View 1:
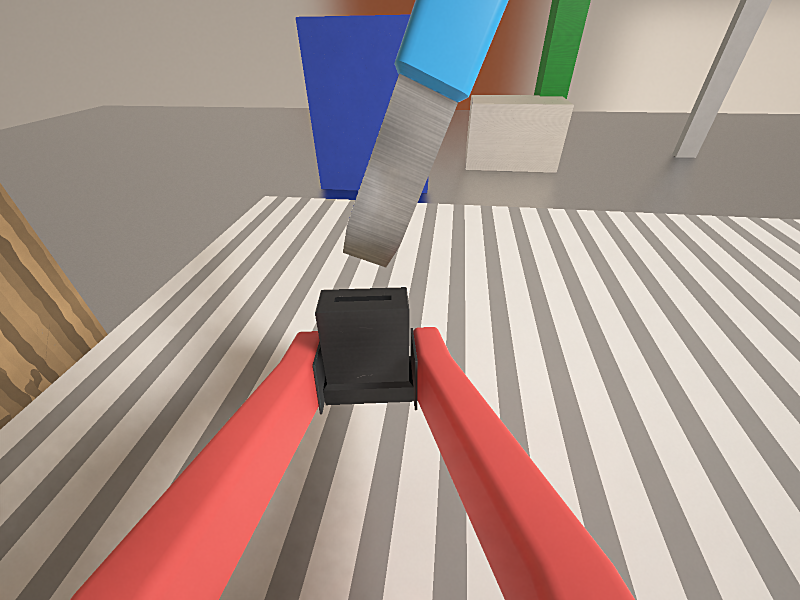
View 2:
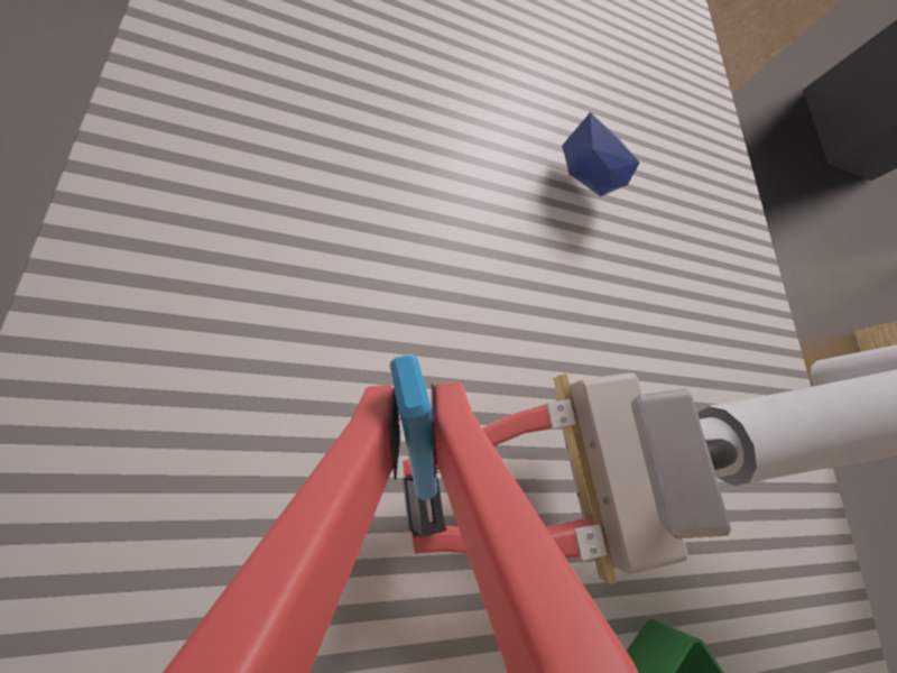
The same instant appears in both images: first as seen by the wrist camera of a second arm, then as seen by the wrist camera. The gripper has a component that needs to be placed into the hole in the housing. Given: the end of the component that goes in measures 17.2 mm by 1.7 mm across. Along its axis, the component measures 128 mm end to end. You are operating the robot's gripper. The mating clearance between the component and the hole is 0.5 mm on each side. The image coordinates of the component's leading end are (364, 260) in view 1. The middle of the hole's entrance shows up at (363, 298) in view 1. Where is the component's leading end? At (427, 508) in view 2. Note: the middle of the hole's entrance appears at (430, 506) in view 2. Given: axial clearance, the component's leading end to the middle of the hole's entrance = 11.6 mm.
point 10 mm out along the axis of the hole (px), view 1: (360, 271)
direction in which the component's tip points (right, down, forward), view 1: [-0.37, 0.87, 0.33]
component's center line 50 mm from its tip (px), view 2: (422, 476)
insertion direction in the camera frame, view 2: [-0.26, 0.29, 0.92]
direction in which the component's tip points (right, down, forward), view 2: [0.00, 0.62, 0.79]
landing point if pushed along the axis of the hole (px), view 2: (423, 506)
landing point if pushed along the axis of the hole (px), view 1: (366, 291)
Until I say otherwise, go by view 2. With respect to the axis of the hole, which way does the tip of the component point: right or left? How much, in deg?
right, 14°
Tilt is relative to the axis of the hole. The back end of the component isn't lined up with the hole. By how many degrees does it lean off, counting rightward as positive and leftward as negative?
-14°
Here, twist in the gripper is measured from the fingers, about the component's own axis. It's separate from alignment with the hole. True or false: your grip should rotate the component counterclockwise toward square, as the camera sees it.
False
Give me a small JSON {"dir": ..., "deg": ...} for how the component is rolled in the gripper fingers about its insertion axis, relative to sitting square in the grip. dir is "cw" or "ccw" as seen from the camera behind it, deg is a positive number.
{"dir": "ccw", "deg": 12}
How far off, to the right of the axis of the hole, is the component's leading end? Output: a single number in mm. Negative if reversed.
-4.4
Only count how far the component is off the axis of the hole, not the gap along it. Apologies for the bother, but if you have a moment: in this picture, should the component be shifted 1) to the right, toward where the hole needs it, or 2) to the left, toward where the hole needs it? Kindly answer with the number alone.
1
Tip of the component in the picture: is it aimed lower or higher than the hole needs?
lower
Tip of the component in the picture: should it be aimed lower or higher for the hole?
higher
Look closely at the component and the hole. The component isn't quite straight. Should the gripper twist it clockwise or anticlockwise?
clockwise
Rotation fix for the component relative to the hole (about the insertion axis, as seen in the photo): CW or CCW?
CW
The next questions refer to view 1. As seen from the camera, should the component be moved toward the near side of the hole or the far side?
near
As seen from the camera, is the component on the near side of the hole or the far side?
far
